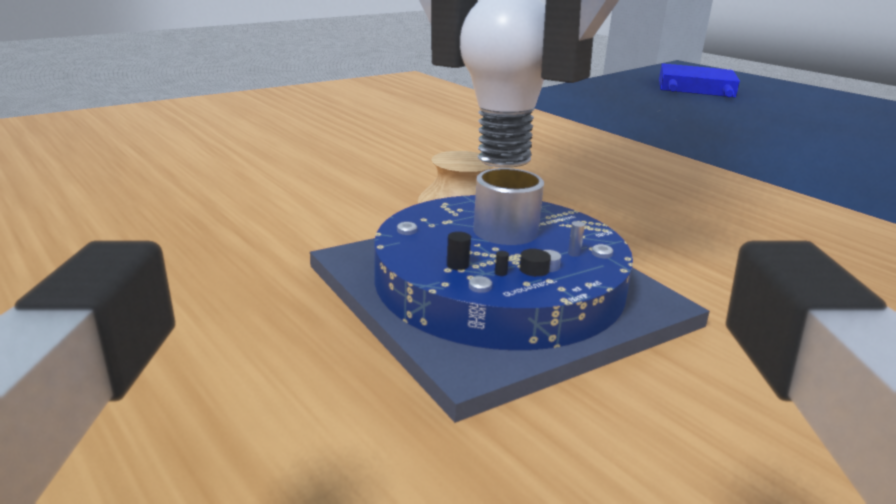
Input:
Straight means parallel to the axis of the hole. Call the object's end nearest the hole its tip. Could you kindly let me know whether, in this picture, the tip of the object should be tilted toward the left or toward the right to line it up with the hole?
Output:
The tip should be tilted toward the left.
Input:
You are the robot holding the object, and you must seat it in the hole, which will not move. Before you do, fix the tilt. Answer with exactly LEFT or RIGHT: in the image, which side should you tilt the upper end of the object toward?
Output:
RIGHT
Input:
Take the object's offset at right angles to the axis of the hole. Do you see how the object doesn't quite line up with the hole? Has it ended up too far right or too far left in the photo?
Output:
It's ended up too far left.
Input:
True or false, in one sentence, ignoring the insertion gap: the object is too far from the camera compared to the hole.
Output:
False, it is not too far from the camera.
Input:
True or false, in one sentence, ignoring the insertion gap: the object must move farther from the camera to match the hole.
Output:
True, it must move farther from the camera.
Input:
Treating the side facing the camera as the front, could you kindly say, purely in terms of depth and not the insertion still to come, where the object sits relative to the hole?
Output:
In front of it
